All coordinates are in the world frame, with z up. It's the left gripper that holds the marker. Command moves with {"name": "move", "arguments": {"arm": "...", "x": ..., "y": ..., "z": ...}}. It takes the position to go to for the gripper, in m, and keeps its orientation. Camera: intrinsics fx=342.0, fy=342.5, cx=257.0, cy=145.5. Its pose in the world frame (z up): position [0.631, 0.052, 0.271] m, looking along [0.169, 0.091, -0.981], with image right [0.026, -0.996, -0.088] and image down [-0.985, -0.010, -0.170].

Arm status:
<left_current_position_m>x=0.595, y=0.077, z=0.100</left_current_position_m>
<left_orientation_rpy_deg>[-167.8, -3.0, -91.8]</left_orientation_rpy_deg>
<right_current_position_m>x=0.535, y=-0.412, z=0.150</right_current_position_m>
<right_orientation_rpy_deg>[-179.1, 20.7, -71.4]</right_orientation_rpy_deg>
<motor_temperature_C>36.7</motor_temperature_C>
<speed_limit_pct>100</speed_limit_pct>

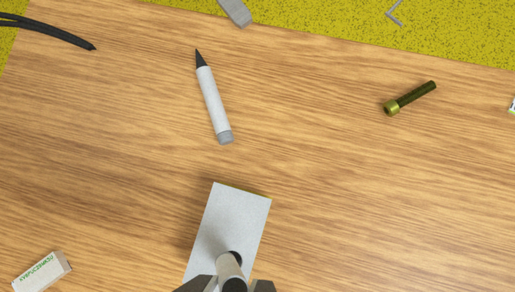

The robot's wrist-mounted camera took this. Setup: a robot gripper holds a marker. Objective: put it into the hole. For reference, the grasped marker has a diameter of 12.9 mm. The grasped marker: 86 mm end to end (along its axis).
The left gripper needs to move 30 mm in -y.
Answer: {"name": "move", "arguments": {"arm": "left", "x": 0.595, "y": 0.047, "z": 0.100}}

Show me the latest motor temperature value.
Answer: 36.7 C

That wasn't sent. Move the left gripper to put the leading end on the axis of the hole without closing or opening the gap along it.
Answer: {"name": "move", "arguments": {"arm": "left", "x": 0.593, "y": 0.074, "z": 0.100}}
